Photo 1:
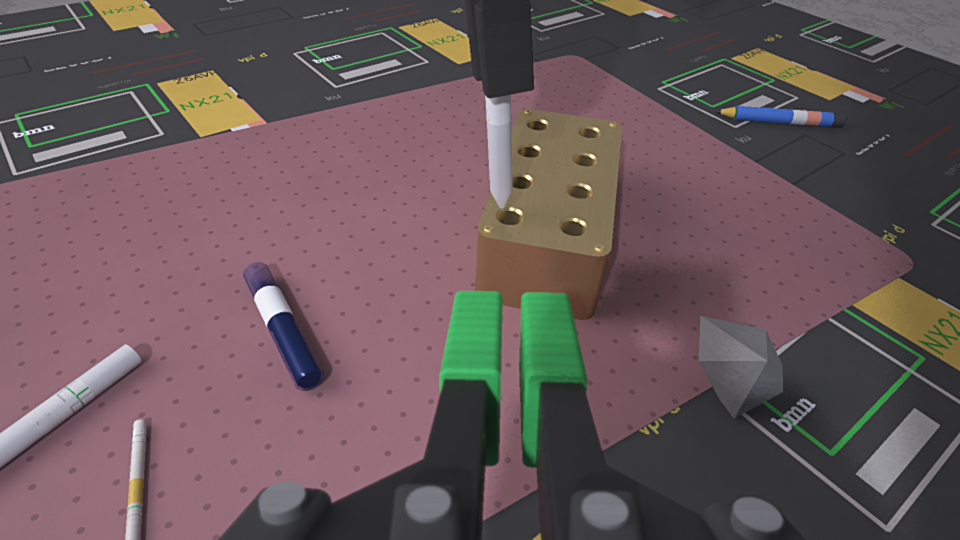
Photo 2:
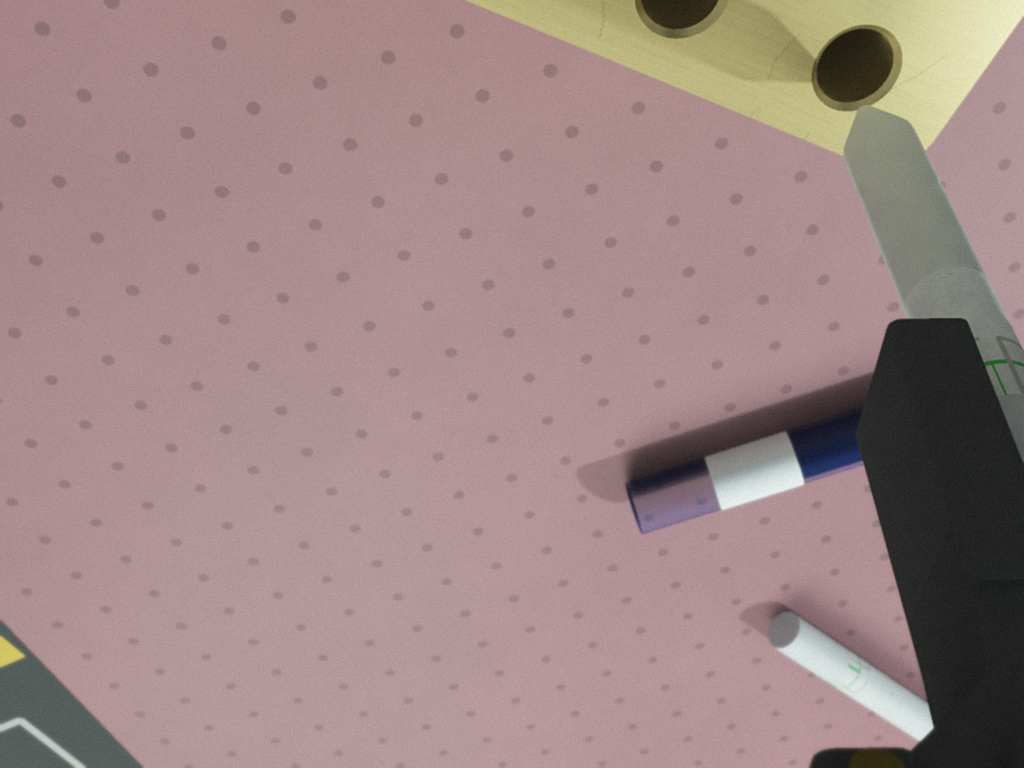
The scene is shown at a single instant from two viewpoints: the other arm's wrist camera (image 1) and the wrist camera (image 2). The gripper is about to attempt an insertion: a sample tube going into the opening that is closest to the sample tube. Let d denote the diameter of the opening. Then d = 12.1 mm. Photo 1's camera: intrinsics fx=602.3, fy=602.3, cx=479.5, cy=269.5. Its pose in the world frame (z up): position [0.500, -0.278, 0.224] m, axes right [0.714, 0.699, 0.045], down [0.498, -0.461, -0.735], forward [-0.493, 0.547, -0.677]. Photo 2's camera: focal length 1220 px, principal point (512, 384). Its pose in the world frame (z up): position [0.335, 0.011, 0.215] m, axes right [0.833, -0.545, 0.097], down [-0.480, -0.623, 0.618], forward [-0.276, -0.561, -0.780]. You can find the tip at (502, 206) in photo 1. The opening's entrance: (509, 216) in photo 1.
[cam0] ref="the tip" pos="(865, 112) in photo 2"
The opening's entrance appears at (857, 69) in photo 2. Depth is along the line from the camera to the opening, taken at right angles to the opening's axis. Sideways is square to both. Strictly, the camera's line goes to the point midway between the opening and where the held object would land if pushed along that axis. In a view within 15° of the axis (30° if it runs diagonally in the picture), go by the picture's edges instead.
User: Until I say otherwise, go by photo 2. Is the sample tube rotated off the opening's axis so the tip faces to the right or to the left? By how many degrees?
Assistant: Right, 7°
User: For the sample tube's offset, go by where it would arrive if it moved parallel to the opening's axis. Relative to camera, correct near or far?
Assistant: Near
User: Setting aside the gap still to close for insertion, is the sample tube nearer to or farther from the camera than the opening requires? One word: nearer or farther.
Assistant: farther
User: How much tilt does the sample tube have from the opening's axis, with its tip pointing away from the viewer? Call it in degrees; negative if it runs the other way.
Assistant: -1
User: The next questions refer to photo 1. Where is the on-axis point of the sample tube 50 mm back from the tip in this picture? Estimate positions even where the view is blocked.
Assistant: (498, 109)
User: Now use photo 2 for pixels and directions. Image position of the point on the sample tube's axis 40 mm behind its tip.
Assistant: (936, 274)
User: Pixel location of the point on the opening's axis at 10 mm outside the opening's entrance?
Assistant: (878, 97)
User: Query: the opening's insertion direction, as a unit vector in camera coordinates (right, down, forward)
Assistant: [-0.10, -0.62, 0.78]
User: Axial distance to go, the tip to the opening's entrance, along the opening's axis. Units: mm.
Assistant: 6 mm
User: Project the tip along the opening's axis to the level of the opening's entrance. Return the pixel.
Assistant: (852, 95)
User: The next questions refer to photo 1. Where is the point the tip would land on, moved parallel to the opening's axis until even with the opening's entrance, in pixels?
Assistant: (501, 217)
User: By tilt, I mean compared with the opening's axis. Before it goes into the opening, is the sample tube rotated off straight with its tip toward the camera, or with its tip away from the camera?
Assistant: It's rotated with its tip toward the camera.
